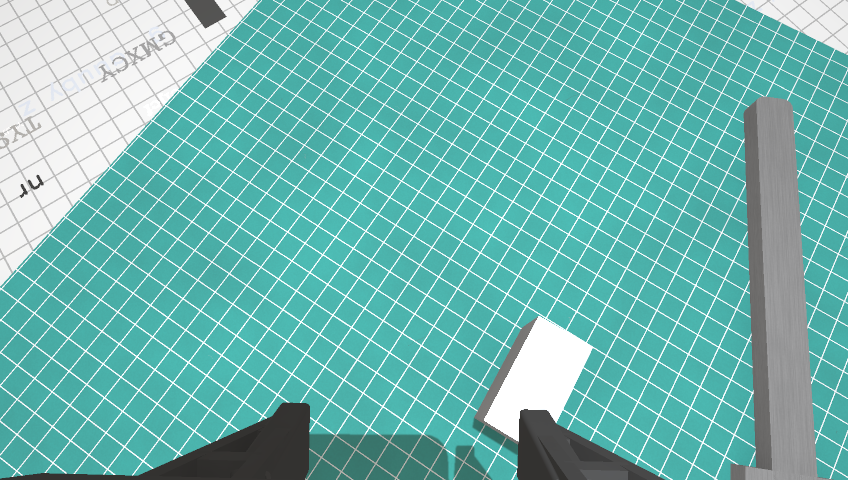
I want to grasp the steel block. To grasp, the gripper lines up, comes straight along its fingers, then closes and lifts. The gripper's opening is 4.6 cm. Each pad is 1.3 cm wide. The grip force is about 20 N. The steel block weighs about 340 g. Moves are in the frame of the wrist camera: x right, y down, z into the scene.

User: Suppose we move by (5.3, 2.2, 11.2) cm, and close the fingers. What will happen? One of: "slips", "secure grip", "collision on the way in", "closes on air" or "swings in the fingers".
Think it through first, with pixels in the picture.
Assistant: Open fingertips: (487, 392) and (593, 395)
Their height above the table: 1.7 cm
Way in: a finger hits the steel block at (492, 425).
Answer: collision on the way in

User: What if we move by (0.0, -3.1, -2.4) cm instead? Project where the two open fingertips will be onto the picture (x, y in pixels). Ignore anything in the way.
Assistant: (279, 311) and (542, 319)
